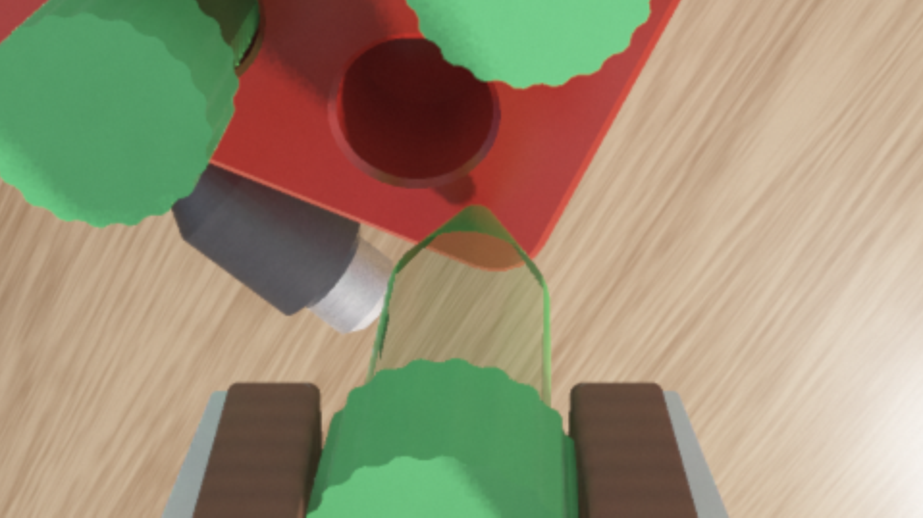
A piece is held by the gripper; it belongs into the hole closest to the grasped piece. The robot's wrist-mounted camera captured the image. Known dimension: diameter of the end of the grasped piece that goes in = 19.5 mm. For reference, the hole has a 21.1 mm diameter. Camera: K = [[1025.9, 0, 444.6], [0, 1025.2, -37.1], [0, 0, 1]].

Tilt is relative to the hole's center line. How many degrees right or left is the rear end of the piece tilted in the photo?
3° left.
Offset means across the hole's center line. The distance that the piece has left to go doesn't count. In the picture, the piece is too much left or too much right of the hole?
Too much right
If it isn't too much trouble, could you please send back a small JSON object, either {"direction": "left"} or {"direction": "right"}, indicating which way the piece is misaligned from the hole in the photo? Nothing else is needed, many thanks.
{"direction": "right"}
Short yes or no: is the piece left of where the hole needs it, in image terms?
No
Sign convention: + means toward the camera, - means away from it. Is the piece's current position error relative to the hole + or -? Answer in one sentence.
The error is -.
